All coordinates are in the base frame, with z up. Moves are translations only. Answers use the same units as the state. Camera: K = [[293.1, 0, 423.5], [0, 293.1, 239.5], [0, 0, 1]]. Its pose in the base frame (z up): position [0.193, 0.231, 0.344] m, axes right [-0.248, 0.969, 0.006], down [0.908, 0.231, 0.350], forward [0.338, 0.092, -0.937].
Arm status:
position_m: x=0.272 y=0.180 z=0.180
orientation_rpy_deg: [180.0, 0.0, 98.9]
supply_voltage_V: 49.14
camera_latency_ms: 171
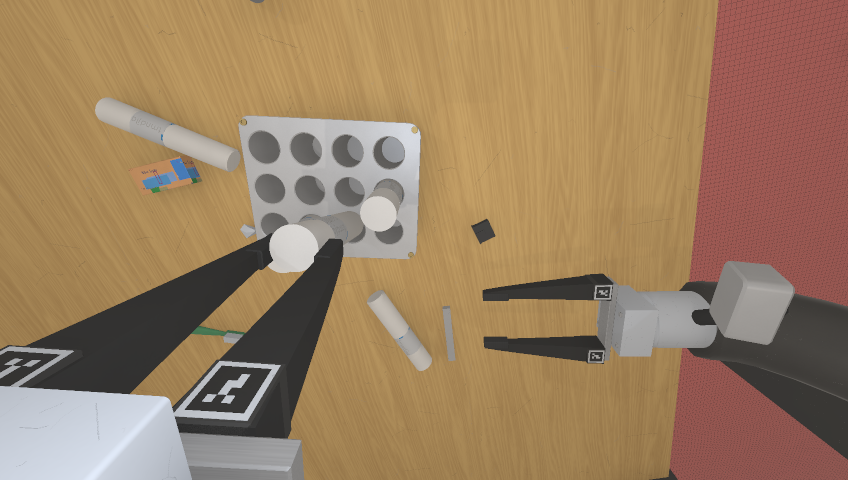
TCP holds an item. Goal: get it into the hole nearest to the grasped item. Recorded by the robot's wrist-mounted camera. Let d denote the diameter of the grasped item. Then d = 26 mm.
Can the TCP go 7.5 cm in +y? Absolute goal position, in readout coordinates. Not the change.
x=0.272 y=0.255 z=0.180
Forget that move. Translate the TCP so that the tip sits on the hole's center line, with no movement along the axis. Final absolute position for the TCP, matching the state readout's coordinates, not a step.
x=0.278 y=0.181 z=0.180
